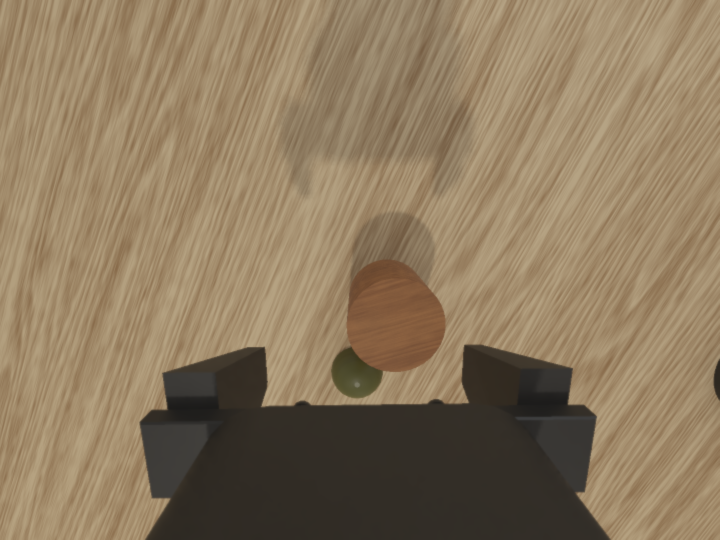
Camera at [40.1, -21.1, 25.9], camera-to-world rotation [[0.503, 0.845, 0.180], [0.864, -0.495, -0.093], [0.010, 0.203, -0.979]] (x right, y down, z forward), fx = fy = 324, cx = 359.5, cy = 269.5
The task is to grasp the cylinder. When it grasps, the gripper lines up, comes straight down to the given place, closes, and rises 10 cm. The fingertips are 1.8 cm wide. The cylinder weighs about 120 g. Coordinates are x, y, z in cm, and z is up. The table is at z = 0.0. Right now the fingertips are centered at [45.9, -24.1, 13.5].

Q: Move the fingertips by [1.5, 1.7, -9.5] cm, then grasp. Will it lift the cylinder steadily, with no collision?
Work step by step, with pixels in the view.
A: Open fingertips: [334, 304] and [449, 303]
Their height above the table: 4.1 cm
Way in: clear.
The fingers overlap it by 2.7 cm from their tips.
Width at the pads: 6.1 cm
Once gripped, the pads press on it head-on.
Weight: about 120 g
Center of mass: [390, 309], 0.6 cm horizontally from the middle of where it's gripped
The pads can hold that.
Answer: Yes.
